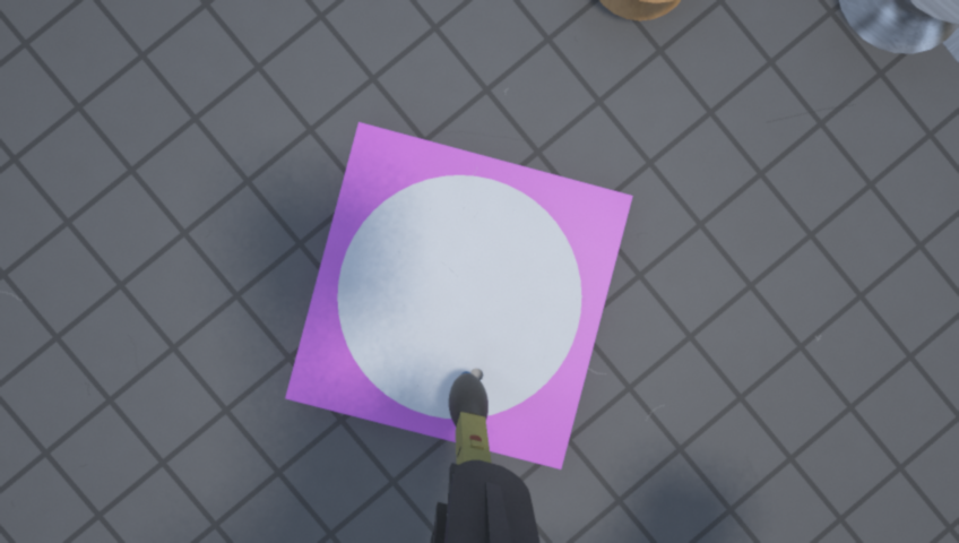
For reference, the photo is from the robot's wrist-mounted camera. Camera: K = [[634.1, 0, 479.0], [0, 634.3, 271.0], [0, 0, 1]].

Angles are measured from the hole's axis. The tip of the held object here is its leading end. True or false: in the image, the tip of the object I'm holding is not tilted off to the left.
False

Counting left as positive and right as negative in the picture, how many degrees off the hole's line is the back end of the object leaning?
-1.9°

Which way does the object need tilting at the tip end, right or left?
Right

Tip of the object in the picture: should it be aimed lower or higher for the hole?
lower

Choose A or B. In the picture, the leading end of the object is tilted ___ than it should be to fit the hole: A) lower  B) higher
B

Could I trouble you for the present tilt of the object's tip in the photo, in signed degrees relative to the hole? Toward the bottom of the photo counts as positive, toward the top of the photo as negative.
-18.8°

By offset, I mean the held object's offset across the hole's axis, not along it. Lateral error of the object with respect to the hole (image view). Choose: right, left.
Left

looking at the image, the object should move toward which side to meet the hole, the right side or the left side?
the right side
